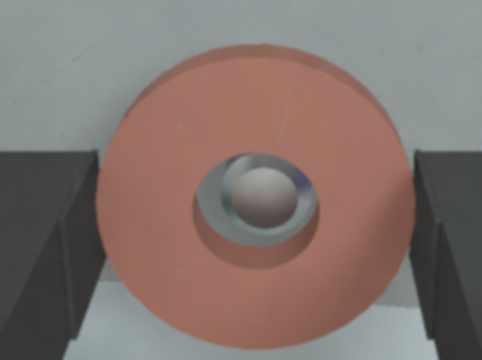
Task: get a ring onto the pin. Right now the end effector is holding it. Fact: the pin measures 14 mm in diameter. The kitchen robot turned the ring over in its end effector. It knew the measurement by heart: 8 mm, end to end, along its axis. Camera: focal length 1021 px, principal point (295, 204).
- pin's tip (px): (264, 199)
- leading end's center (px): (257, 191)
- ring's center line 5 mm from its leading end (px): (256, 205)
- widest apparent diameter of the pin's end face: 67 px
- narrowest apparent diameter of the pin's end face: 60 px
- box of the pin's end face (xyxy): [231, 168, 298, 229]
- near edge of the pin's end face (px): (269, 168)
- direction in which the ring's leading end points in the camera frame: [-0.01, -0.39, 0.92]
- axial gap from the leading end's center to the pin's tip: 5.9 mm
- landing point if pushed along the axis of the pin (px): (260, 175)

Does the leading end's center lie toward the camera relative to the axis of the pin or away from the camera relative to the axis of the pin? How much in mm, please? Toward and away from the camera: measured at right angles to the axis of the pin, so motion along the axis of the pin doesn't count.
toward, 3.7 mm

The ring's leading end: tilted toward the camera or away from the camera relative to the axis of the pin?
away

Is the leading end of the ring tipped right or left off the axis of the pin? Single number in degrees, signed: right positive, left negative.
-2
